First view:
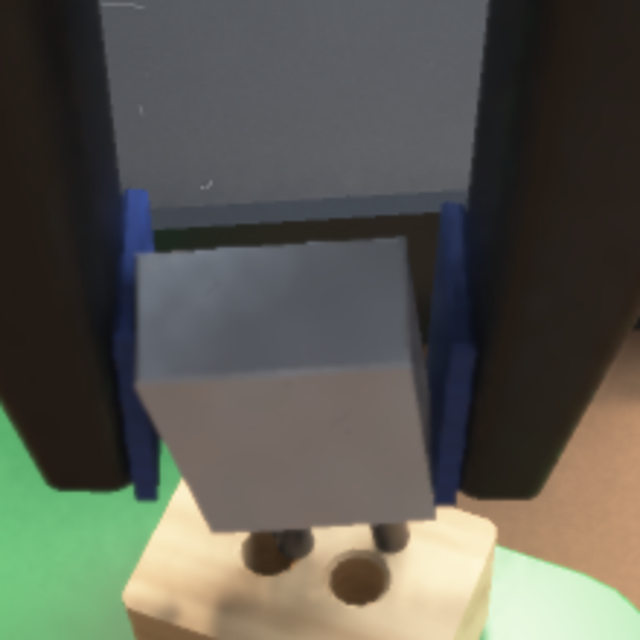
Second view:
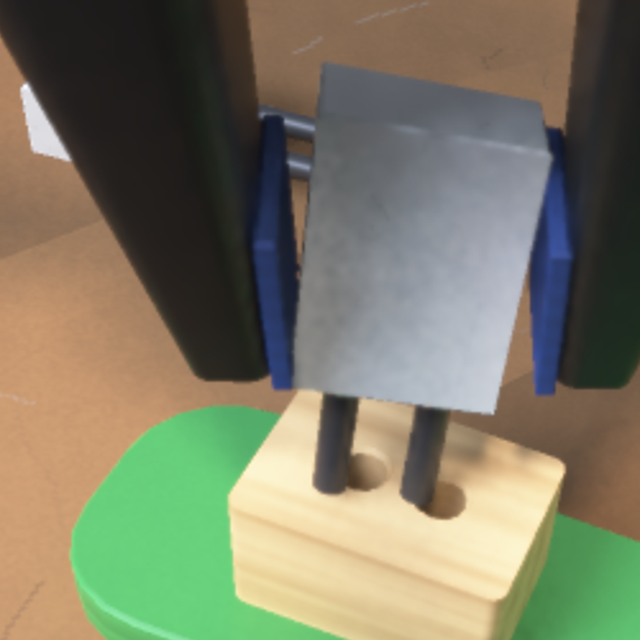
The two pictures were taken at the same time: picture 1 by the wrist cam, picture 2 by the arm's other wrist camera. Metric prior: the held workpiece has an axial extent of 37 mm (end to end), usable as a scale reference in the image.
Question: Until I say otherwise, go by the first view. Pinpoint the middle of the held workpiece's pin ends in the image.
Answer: (343, 539)

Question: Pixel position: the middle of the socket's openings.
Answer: (312, 563)

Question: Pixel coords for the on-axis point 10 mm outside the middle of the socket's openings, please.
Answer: (306, 495)

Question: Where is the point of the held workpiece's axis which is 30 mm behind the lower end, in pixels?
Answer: (287, 361)

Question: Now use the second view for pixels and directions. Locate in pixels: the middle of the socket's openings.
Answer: (402, 482)

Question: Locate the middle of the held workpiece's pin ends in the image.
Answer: (373, 489)

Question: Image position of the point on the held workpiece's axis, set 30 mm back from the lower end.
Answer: (422, 188)

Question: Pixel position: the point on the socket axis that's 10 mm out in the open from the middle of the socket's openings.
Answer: (407, 405)

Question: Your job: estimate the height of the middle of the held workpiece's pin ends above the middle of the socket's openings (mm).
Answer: 0.8 mm

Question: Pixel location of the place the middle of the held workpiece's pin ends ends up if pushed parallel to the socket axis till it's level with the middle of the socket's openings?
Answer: (373, 495)

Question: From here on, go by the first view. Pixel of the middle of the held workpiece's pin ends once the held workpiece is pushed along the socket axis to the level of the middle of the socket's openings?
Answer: (344, 544)

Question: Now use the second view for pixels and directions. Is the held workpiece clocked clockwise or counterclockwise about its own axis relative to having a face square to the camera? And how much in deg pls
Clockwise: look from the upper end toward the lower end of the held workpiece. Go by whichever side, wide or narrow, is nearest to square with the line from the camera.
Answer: Counterclockwise, 6°

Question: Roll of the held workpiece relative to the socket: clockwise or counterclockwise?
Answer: Counterclockwise

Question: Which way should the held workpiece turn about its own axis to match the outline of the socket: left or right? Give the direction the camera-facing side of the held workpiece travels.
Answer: Left

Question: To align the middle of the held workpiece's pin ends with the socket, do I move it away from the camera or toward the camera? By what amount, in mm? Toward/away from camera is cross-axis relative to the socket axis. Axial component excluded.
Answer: Away, 1.9 mm

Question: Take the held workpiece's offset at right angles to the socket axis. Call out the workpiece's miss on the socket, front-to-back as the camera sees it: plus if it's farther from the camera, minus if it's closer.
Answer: -1.9 mm

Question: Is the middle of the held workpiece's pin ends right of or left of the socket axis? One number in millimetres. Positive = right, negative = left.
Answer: -2.6

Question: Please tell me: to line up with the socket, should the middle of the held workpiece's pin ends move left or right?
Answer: Right

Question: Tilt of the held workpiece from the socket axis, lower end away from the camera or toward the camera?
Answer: Toward

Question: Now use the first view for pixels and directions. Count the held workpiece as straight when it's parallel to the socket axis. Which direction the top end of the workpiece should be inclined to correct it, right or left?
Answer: It should be inclined to the right.

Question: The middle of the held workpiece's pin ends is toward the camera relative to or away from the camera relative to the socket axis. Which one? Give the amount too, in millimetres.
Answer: Away, 1.6 mm

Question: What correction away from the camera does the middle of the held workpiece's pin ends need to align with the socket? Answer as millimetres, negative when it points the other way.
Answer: -1.6
